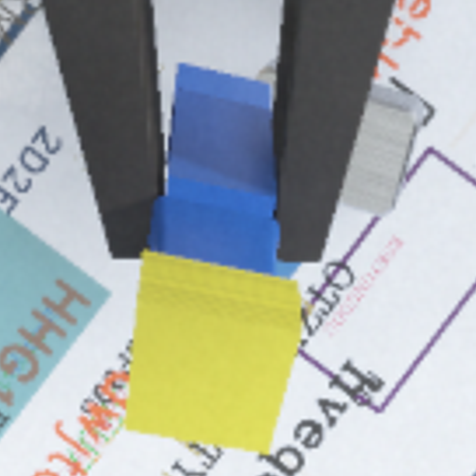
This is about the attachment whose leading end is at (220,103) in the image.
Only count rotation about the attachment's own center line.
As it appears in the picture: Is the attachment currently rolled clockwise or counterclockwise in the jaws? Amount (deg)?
10° clockwise

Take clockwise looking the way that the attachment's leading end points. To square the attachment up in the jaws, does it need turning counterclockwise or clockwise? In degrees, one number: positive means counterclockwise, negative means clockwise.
10
